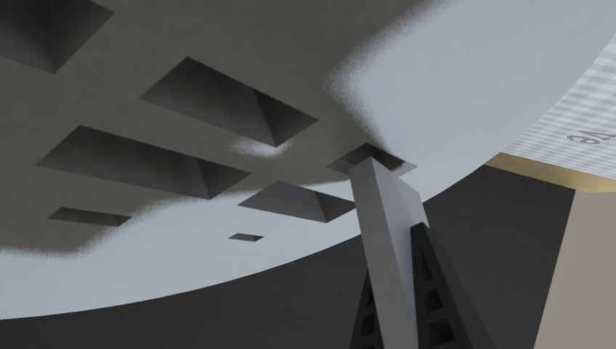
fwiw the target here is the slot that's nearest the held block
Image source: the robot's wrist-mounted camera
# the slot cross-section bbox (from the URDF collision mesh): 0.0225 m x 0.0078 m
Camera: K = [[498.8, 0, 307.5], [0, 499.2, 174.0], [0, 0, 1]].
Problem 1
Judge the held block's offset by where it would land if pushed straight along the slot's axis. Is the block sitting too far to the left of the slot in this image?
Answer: No

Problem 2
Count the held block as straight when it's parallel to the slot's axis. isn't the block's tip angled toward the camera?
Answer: no

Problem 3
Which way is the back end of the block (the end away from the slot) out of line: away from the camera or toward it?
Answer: Toward it

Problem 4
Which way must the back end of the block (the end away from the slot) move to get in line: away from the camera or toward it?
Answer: Away from the camera

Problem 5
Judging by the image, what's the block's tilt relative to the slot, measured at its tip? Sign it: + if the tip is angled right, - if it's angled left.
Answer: 5.0°

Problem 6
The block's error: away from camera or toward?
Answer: Away from the camera.

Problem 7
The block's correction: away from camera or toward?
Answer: Toward the camera.
